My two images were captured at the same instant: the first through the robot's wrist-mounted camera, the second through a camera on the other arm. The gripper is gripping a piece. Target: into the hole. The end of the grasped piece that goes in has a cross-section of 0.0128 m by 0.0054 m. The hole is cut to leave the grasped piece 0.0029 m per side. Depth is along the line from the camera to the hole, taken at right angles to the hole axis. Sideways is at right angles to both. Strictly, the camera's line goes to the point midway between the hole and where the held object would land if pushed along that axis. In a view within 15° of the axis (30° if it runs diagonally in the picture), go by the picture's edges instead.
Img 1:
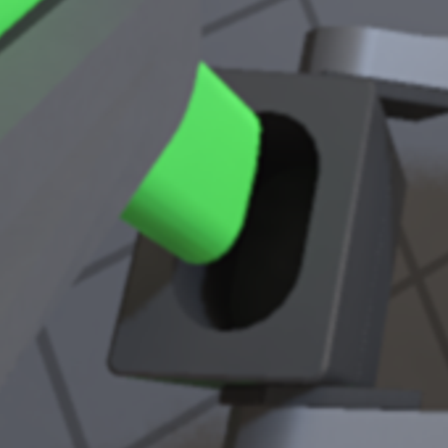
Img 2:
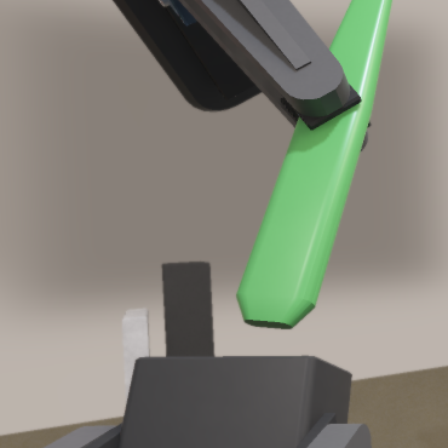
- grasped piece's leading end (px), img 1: (230, 193)
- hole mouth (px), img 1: (247, 217)
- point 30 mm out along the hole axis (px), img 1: (191, 168)
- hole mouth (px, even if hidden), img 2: (252, 365)
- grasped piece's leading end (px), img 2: (268, 324)
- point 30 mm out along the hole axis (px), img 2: (279, 187)
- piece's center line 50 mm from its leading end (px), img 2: (345, 85)
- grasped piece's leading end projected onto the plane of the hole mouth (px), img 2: (262, 366)
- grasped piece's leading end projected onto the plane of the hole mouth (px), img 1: (240, 203)
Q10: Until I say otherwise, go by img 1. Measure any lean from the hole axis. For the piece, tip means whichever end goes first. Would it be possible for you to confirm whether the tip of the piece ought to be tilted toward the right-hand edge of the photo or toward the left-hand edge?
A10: It ought to be tilted toward the left-hand edge.
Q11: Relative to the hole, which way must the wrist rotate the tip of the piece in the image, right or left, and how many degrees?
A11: Left, 9.2 degrees
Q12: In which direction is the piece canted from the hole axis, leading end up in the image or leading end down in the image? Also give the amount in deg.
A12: down, 5.6 degrees
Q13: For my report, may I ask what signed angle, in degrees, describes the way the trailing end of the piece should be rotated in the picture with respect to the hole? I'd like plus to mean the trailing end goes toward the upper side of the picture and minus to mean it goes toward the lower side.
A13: -5.6°
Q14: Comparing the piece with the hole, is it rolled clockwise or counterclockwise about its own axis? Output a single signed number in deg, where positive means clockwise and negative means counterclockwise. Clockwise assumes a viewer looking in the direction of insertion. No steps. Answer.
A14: -0.1
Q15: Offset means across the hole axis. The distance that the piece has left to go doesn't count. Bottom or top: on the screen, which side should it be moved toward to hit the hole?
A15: bottom
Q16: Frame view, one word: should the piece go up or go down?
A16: down
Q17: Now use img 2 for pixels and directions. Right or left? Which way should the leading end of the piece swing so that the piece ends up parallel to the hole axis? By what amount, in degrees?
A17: right, 8.8 degrees
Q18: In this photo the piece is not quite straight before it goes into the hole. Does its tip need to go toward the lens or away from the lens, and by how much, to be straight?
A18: Away from the lens, 6.4°
